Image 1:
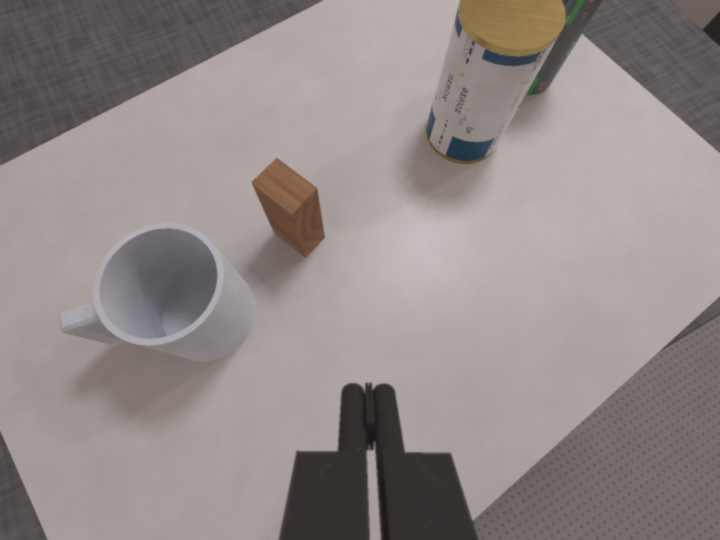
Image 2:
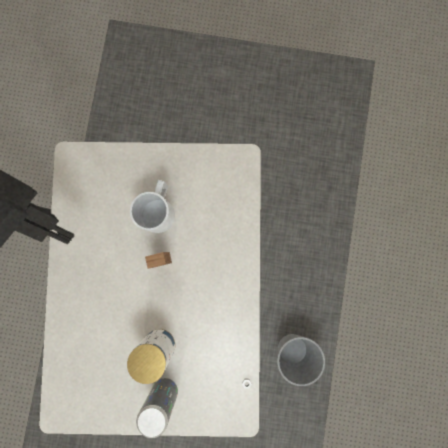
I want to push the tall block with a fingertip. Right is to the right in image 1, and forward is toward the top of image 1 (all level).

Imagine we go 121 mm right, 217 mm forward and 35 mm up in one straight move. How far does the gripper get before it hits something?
All the way
